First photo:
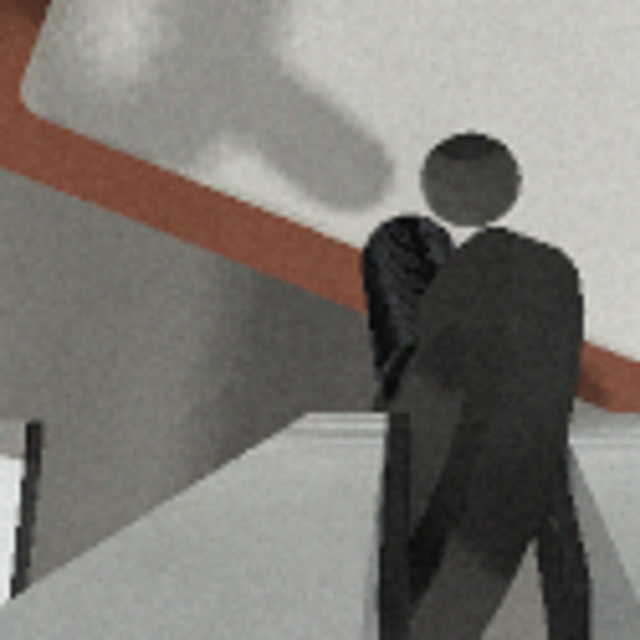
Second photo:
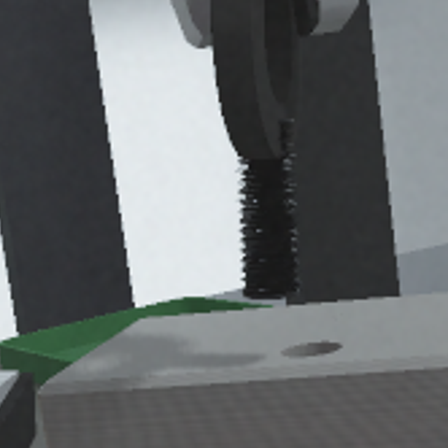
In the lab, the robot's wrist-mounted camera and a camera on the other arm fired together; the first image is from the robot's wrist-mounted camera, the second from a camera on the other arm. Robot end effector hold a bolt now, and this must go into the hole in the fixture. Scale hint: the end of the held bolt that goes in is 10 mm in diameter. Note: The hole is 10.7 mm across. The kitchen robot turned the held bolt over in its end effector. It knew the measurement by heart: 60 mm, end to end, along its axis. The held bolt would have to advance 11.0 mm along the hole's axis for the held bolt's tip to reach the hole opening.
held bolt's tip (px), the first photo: [408, 257]
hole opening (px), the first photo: [470, 180]
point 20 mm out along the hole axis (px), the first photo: [474, 256]
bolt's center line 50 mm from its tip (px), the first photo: [457, 509]
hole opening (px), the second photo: [311, 349]
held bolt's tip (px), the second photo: [271, 295]
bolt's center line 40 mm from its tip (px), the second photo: [260, 46]
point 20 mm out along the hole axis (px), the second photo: [297, 233]
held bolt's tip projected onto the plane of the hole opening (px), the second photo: [279, 360]
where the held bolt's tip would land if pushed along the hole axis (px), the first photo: [409, 216]
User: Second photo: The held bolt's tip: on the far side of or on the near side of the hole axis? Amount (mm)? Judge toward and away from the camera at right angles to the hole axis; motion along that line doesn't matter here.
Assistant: near side, 5.1 mm
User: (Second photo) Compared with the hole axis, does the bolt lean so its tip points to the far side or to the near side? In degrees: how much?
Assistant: near side, 1 deg
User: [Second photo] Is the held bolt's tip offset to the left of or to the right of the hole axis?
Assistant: left
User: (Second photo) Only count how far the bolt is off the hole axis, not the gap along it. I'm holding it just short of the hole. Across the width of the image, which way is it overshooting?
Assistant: To the left.
